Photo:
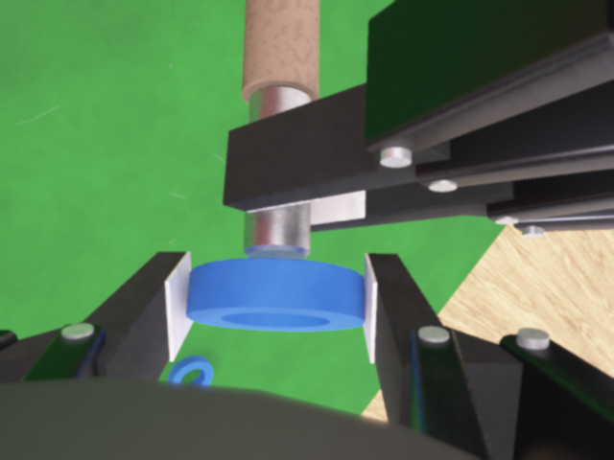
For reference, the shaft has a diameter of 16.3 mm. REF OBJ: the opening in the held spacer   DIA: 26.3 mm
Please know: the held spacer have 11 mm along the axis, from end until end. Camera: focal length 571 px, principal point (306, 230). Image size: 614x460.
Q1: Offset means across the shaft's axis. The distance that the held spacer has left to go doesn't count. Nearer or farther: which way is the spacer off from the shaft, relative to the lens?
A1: Farther

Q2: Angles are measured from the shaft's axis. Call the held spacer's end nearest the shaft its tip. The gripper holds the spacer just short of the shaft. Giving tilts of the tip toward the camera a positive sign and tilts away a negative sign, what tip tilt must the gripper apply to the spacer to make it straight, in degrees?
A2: +1.9°
